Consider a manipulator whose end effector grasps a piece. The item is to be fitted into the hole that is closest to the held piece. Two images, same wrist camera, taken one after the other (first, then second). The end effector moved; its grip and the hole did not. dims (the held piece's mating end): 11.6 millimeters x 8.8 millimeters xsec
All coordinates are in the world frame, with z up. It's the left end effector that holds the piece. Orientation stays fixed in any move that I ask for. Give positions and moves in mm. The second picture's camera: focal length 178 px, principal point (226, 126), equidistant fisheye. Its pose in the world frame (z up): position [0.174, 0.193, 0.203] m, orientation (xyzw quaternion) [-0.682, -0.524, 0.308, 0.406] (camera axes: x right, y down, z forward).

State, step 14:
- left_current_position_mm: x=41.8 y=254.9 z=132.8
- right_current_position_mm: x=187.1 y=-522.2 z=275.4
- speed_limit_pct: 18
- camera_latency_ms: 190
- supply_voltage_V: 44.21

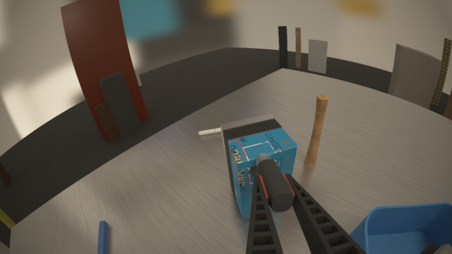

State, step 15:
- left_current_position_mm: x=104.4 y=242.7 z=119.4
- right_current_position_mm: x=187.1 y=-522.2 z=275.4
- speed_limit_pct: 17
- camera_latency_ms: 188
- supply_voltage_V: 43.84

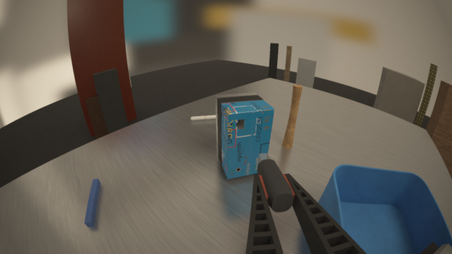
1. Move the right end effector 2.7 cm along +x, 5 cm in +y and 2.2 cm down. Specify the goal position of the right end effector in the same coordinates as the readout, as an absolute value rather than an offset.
x=214.1 y=-472.2 z=253.4
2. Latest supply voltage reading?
43.84 V
